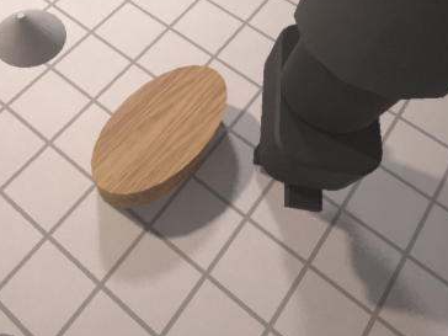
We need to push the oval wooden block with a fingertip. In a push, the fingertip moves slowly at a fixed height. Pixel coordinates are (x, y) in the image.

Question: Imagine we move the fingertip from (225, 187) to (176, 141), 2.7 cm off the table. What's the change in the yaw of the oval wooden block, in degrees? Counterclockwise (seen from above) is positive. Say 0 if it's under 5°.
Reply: 0
